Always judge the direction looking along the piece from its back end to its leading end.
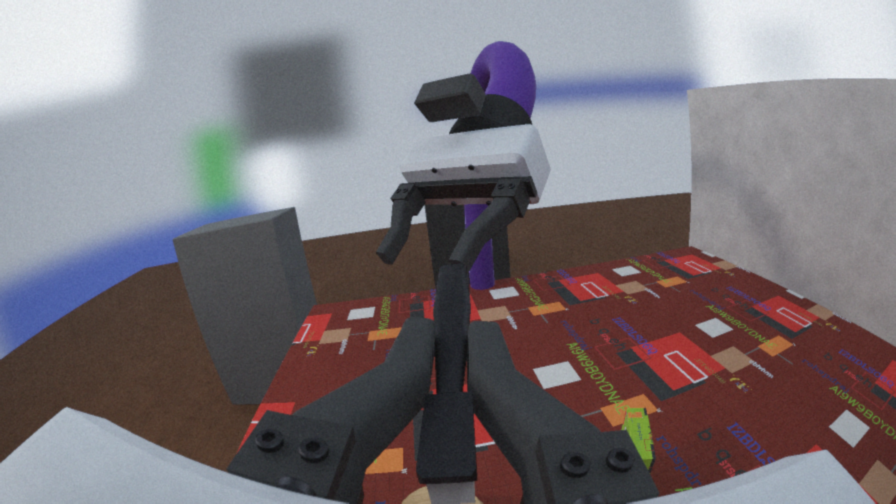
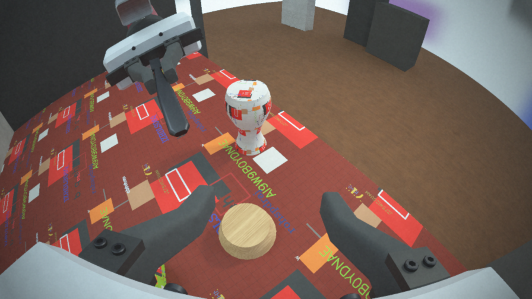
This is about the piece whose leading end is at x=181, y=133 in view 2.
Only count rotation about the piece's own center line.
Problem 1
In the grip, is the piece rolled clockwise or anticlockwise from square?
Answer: anticlockwise
